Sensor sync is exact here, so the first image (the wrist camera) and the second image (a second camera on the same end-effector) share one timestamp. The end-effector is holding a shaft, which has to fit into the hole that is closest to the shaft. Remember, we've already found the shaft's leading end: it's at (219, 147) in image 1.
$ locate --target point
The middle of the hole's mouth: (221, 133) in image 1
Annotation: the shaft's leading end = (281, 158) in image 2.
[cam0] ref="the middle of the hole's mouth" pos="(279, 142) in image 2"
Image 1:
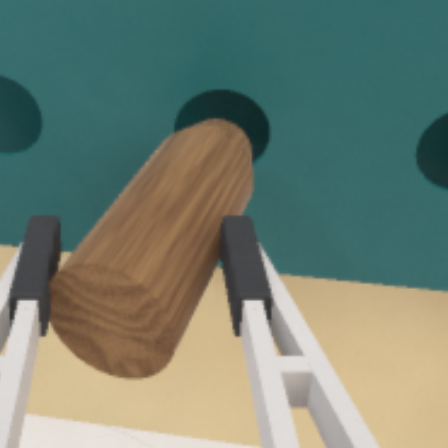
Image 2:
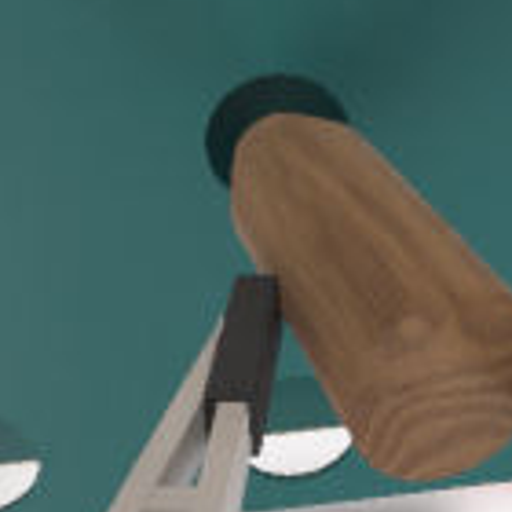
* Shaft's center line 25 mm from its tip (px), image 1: (192, 191)
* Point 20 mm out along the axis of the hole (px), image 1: (217, 167)
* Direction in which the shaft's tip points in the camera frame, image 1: [0.38, -0.42, 0.82]
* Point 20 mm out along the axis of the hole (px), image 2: (285, 186)
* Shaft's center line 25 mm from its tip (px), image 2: (323, 214)
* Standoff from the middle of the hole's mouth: 8.3 mm
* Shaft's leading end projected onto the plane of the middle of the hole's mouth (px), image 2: (278, 141)
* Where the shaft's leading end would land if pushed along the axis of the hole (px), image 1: (221, 134)

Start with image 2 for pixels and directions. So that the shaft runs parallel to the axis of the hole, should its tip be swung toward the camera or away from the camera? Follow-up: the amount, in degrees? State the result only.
Away, 1.4°

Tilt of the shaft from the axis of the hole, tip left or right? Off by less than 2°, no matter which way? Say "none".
Left

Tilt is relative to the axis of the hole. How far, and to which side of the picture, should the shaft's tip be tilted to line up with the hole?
12.9° to the right

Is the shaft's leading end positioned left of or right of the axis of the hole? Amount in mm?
0.0 mm
